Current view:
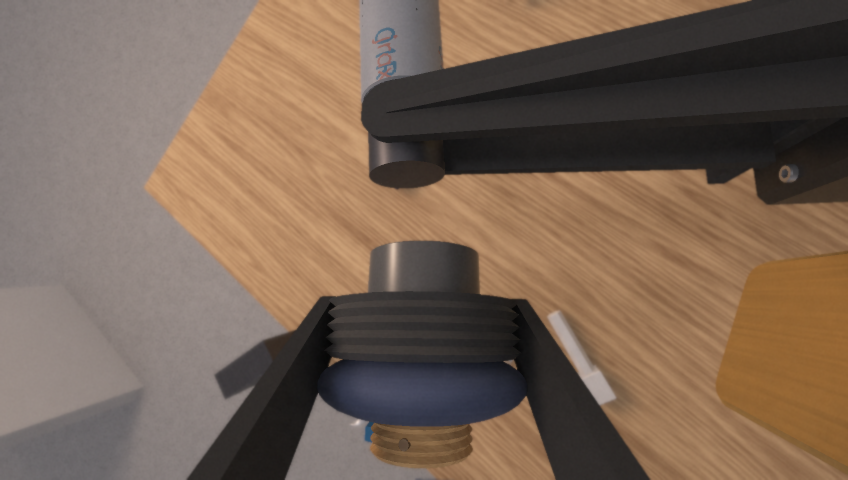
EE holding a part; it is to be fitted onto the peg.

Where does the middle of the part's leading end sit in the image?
(424, 255)

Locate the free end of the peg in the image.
(407, 176)

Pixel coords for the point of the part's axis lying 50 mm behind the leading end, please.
(421, 432)

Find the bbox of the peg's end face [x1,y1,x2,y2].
[369, 160, 444, 188]

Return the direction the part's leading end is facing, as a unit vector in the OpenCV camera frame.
[0.01, -0.95, 0.30]

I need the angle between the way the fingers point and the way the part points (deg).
55°

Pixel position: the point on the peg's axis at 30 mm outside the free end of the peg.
(411, 270)

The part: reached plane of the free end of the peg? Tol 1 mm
No

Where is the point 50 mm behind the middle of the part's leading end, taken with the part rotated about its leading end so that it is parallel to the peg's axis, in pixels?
(433, 425)

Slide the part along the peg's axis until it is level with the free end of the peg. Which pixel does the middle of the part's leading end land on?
(420, 182)

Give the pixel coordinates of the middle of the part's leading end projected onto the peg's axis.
(410, 253)

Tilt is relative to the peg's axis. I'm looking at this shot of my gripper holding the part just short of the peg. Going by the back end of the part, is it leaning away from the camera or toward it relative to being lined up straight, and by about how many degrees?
Toward the camera, 7°

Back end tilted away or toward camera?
toward

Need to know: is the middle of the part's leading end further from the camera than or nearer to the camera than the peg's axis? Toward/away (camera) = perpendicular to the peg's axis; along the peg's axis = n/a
Further

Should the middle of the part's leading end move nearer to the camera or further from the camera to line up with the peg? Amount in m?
Nearer, 0.0059 m

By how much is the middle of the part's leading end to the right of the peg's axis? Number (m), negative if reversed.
0.0042

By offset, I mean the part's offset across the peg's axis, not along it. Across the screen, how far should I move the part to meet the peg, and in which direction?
4.2 mm to the left

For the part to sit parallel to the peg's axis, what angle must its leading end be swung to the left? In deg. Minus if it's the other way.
4

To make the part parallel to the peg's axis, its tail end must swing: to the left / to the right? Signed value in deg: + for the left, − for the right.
-4

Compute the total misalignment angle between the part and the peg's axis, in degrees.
8°
